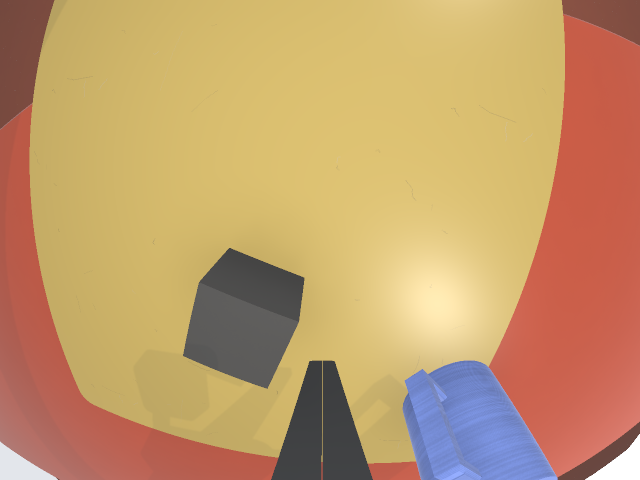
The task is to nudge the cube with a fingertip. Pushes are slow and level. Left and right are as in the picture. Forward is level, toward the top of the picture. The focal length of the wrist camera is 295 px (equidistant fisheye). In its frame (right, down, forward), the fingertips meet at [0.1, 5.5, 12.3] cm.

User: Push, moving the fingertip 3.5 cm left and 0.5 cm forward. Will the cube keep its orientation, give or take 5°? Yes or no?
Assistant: No

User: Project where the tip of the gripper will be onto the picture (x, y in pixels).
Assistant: [243, 352]

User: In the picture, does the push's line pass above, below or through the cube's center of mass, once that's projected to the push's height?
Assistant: Below it

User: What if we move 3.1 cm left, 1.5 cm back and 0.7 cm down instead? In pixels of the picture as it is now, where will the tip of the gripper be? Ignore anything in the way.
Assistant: [259, 374]

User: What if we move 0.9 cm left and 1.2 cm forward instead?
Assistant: [301, 342]
